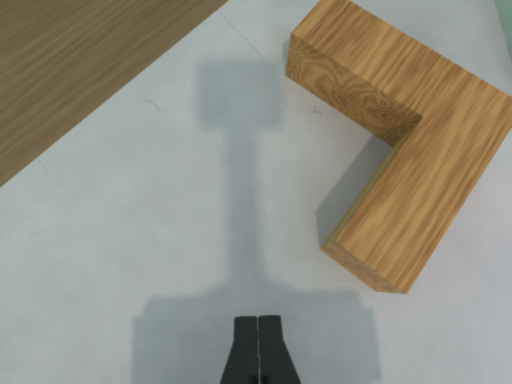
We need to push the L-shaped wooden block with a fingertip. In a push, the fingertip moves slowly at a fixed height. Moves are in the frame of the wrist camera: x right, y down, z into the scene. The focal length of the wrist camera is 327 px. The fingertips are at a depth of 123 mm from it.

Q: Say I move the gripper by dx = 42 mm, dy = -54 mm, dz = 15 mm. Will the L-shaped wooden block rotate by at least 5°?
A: No
